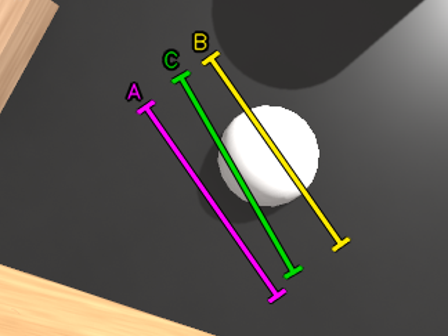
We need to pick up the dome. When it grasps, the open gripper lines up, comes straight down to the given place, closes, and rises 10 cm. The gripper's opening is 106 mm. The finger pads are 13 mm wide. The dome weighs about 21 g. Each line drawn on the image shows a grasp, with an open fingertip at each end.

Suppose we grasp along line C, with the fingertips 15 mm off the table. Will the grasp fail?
Yes.
